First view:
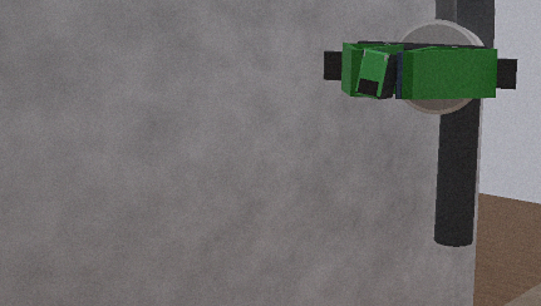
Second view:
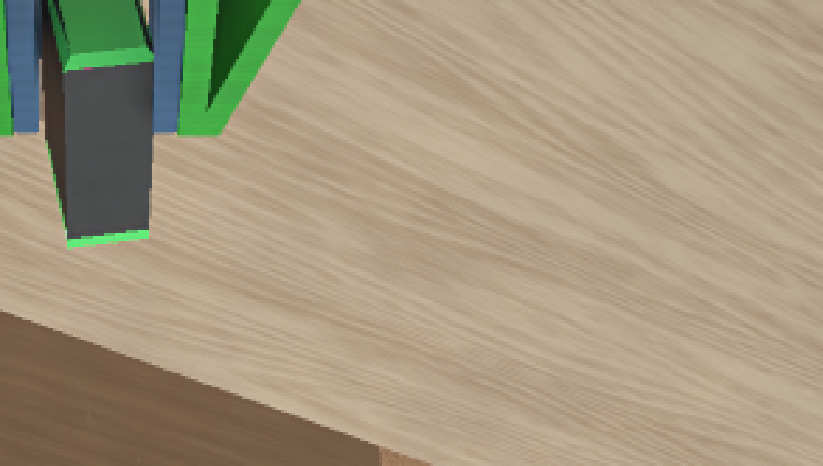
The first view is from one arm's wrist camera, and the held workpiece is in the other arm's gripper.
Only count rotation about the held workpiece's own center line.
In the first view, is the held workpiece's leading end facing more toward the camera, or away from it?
toward

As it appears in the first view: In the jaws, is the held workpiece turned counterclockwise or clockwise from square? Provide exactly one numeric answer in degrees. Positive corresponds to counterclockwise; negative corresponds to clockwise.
-9.6

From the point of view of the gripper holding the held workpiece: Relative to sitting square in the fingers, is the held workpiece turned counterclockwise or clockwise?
counterclockwise

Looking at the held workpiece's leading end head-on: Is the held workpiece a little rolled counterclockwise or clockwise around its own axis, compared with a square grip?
clockwise

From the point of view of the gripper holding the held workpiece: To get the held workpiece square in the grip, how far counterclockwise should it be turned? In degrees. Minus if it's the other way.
-9.6
